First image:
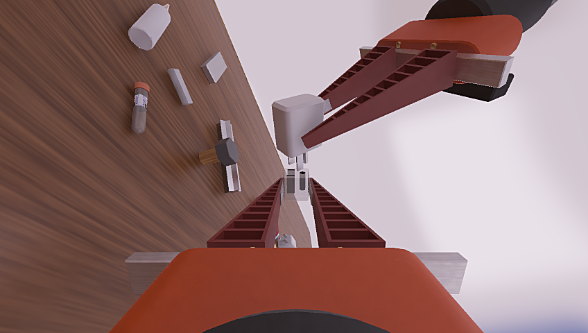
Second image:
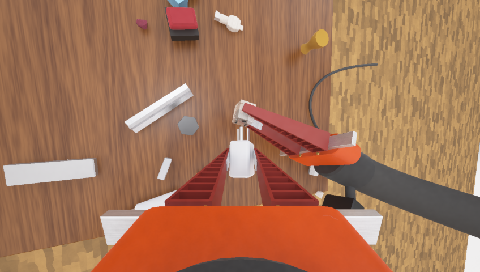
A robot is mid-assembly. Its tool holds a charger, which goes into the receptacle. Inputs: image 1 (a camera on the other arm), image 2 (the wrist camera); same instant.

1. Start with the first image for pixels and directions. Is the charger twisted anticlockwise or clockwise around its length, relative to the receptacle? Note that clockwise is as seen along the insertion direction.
Anticlockwise
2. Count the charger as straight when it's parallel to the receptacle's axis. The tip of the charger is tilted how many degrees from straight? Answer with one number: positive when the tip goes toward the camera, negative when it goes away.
-11°
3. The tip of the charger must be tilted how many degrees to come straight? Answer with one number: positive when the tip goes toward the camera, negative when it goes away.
+11°
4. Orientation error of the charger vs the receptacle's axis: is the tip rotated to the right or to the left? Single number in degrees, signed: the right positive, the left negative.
2
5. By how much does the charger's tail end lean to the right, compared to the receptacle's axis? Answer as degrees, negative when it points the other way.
-2
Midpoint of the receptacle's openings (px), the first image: (296, 172)
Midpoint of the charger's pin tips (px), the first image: (300, 164)
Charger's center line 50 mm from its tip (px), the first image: (298, 110)
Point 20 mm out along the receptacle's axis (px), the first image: (296, 152)
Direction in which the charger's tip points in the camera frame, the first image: [0.04, 0.81, 0.58]
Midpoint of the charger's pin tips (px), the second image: (242, 127)
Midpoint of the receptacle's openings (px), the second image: (242, 122)
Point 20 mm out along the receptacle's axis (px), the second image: (239, 137)
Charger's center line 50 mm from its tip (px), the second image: (242, 169)
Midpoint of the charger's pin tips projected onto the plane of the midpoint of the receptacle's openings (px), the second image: (243, 121)
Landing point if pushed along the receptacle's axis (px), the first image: (300, 172)
